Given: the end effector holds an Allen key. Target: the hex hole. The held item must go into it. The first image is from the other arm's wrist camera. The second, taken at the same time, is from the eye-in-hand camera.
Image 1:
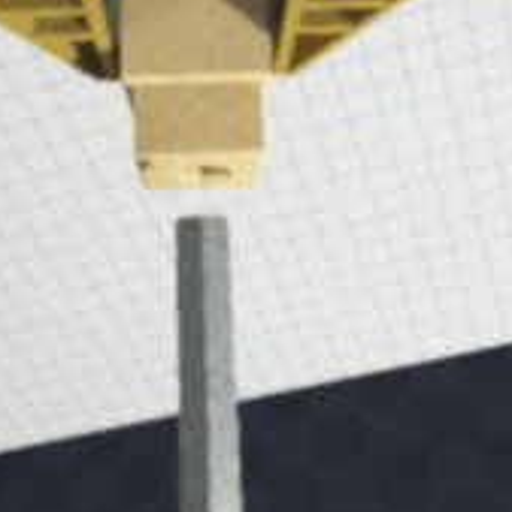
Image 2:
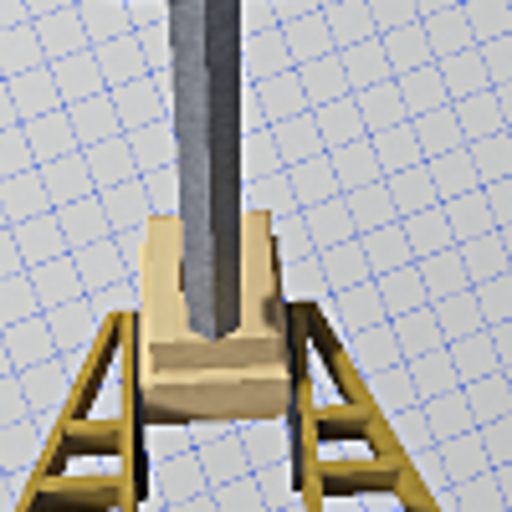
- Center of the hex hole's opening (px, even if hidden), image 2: [211, 273]
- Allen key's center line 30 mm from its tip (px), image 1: [209, 478]
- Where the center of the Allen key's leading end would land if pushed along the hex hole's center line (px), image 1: [199, 154]
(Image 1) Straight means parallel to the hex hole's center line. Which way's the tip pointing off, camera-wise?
Toward the camera.
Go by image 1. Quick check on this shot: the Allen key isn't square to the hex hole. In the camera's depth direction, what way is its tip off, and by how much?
Toward the camera, 5°
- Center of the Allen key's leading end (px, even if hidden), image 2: [213, 316]
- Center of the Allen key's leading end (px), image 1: [201, 218]
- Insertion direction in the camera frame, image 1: [-0.04, -0.93, 0.37]
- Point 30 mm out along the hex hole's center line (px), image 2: [207, 158]
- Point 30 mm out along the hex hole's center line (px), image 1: [207, 402]
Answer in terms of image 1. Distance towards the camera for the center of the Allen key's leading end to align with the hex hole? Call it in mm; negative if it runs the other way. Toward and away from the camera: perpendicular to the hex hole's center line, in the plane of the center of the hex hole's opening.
-10.0
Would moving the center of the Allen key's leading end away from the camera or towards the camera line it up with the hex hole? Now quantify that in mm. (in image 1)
Away, 10.0 mm
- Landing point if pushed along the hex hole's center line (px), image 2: [214, 343]
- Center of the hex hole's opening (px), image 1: [200, 174]
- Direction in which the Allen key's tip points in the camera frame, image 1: [-0.04, -0.96, 0.28]
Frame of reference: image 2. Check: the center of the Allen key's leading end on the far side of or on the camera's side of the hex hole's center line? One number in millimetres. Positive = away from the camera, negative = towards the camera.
-10.0
